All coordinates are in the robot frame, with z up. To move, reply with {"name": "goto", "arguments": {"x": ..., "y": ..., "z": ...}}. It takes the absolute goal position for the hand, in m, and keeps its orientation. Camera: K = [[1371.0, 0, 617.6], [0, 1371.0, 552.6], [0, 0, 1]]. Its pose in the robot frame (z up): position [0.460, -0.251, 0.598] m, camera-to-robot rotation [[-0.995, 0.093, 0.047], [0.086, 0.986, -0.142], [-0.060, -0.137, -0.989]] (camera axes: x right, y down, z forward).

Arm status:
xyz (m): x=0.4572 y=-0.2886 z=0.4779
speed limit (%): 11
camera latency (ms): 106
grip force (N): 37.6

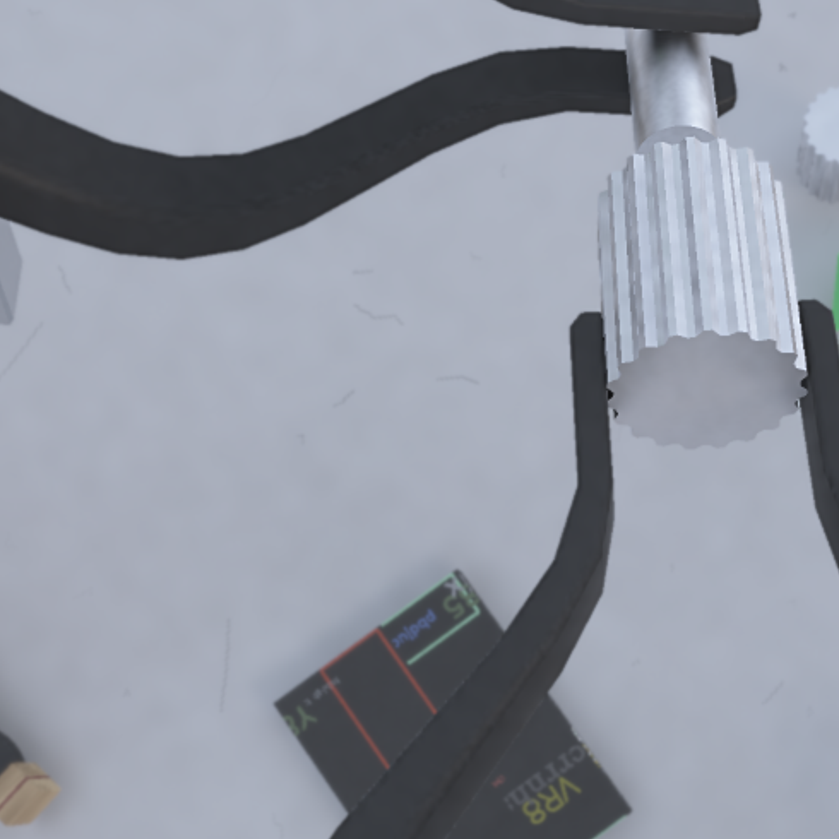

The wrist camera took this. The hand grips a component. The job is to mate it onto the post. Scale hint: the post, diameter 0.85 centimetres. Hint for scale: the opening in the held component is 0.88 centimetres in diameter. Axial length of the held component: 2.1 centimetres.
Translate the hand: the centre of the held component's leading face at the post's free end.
{"name": "goto", "arguments": {"x": 0.4576, "y": -0.2957, "z": 0.4728}}

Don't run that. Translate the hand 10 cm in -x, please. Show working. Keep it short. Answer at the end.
Now at x=0.4572 y=-0.2886 z=0.4779
Move by x=-0.1000 y=0.0000 z=0.0000
x: 0.4572 - 0.1000 = 0.3572
y: -0.2886 + 0.0000 = -0.2886
z: 0.4779 + 0.0000 = 0.4779
Final answer: {"name": "goto", "arguments": {"x": 0.3572, "y": -0.2886, "z": 0.4779}}

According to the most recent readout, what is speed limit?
11%
